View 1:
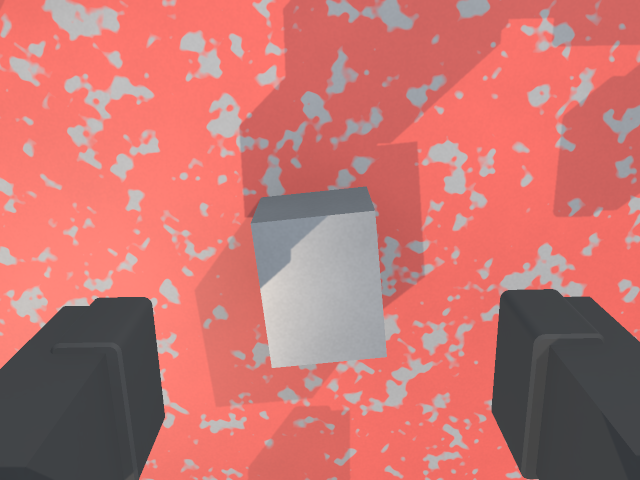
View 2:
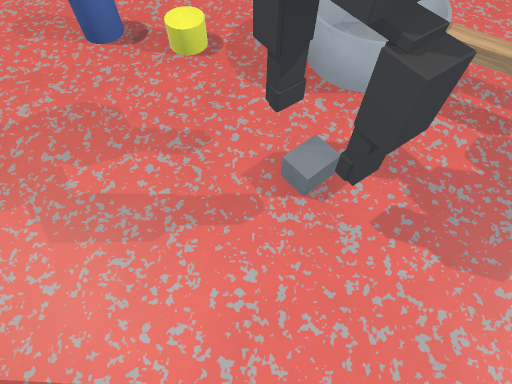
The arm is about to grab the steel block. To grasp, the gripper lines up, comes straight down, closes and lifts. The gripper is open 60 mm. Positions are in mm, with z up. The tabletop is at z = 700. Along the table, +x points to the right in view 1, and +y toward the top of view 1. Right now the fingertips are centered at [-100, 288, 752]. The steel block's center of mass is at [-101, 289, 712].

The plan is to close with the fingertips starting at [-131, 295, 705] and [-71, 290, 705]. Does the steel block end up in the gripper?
Yes
